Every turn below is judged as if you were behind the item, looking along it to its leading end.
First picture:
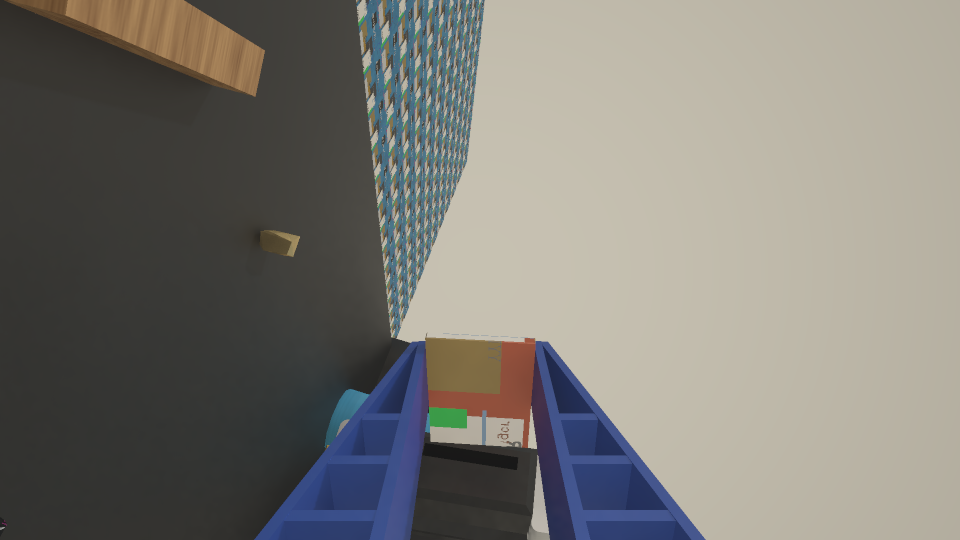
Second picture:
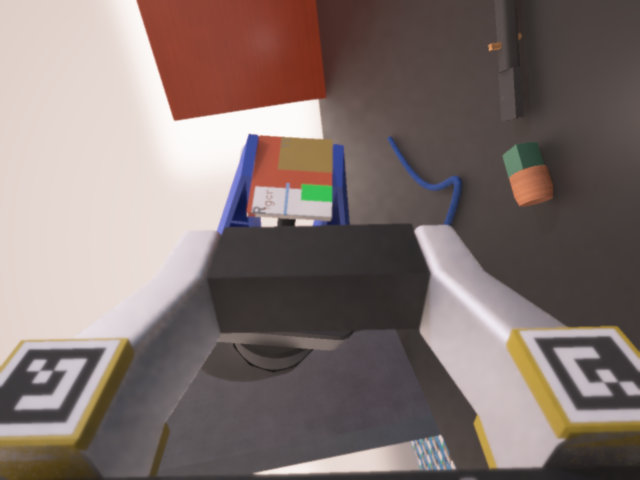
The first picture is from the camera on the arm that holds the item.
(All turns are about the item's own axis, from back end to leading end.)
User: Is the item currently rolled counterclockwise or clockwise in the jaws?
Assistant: Clockwise

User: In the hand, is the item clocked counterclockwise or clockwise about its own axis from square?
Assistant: Clockwise
